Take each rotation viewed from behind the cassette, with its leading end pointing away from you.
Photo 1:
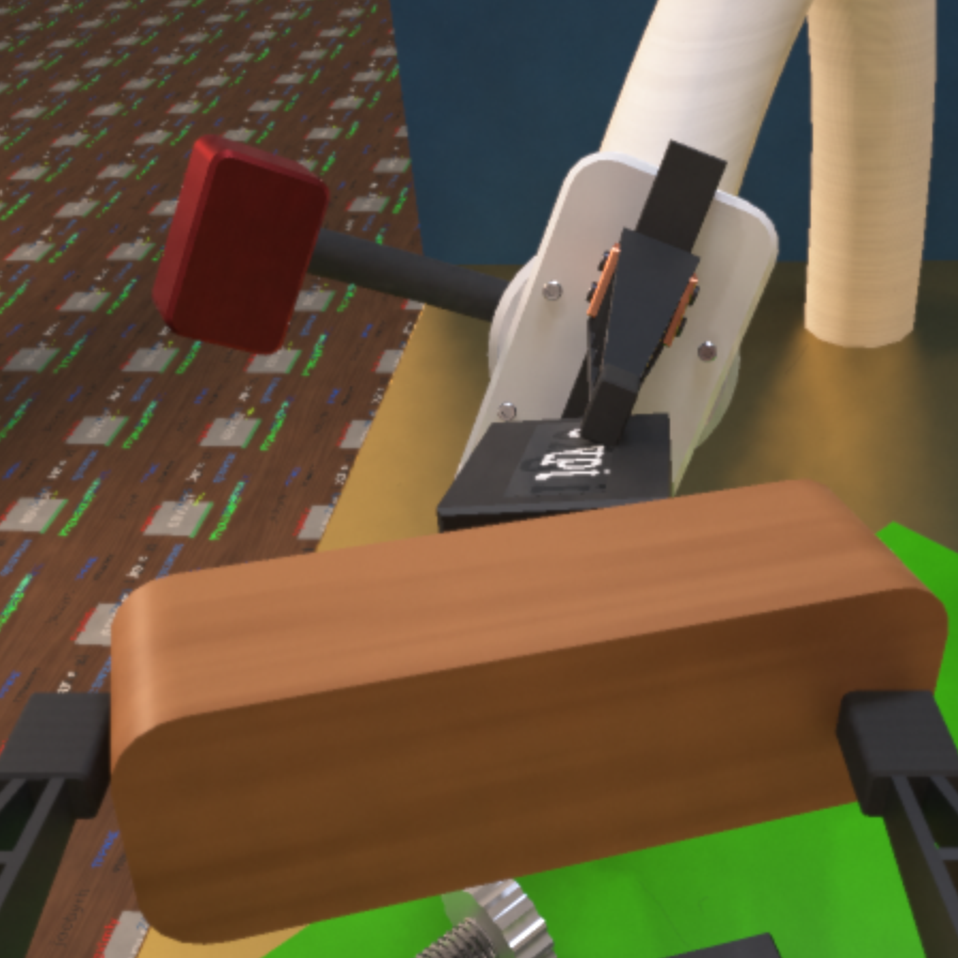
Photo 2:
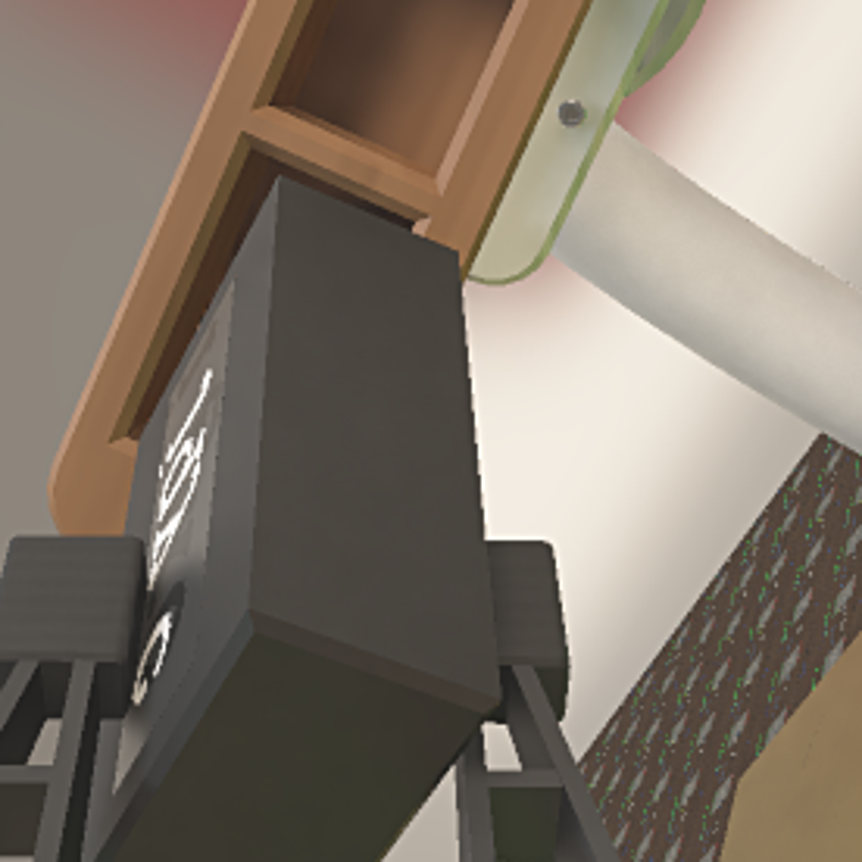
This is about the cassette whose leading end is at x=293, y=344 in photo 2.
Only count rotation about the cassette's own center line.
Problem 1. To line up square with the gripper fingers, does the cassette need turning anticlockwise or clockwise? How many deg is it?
Anticlockwise, 25°
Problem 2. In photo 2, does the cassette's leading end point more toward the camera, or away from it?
Away
